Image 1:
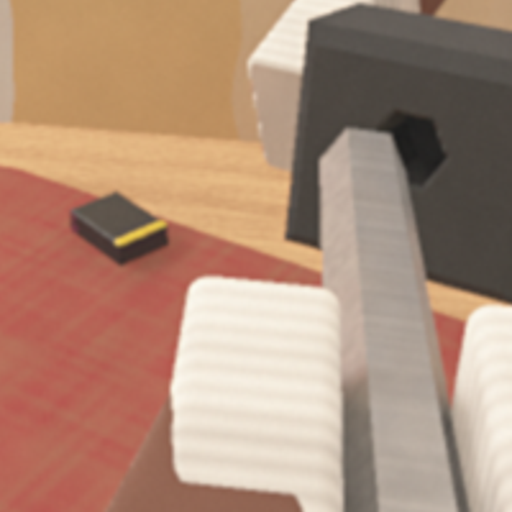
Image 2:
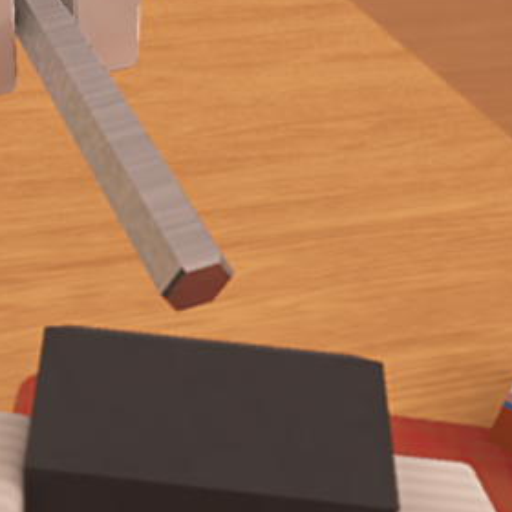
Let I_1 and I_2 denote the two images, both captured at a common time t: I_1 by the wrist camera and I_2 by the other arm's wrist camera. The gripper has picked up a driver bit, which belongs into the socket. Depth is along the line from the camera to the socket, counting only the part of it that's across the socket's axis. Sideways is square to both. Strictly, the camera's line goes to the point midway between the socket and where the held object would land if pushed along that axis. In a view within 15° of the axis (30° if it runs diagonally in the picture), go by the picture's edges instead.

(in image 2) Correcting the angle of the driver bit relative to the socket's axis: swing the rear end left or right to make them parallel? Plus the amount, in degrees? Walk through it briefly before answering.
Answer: Tip at (199, 287)
50 mm back along its center line: (41, 18)
If it were straight, that would be at (207, 5)
The difference has a component of 163.2 px left
At about 7.43 px/mm, that's 163.2 / 7.43 = 22.0 mm
Its rear end leans asin(22.0 / 50) = 26° that way, so its tip points right
So: Right, 26 deg

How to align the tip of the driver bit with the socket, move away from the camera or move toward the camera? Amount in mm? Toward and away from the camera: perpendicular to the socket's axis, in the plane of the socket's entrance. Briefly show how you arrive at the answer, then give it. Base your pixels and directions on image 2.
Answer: Image 2: tip at (199, 287), socket at (195, 397)
Image 1: tip at (362, 164), socket at (407, 149)
Let g be the gap along the axis, d the offset away from image 2's camera, and s the offset to the right in image 2
s ≈ 0.1 mm
In image 2 it looks 11.4 mm out along the axis: 0.83 g - 0.56 d = 11.4
In image 1 it looks 4.5 mm out along the axis: 0.44 g + 0.69 d + 0.58 s = 4.5
Solving: g = 12.6 mm, d = -1.6 mm
So: Away, 1.6 mm
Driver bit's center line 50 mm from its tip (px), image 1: (389, 418)
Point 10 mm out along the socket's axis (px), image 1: (370, 172)
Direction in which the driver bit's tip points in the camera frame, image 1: [0.10, -0.35, 0.93]
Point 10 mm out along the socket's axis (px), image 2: (197, 316)
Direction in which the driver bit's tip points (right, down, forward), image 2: [0.34, 0.75, -0.57]
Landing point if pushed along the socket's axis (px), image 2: (197, 387)
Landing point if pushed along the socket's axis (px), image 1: (409, 136)

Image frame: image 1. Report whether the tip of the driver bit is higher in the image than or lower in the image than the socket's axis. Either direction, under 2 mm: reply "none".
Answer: none

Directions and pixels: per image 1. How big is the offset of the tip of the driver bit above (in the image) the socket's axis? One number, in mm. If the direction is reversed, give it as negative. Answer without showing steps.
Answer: +1.1
